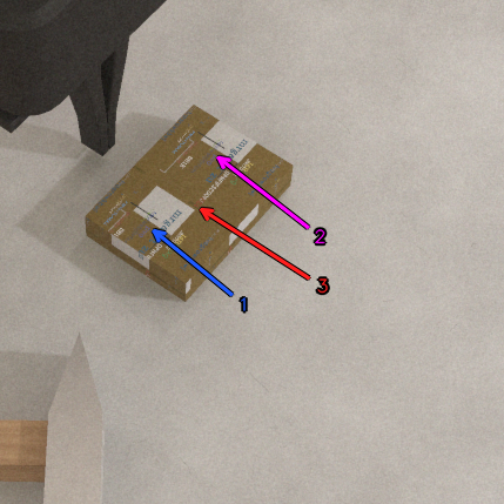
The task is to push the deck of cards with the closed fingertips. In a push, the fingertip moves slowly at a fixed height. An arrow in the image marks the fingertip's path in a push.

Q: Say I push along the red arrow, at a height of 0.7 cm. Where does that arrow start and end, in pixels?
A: From (308, 277) to (202, 209)

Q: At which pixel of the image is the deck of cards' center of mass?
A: (189, 200)

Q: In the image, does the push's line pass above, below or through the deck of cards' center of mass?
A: Through it

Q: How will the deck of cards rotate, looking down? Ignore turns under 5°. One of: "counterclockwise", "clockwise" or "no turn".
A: no turn
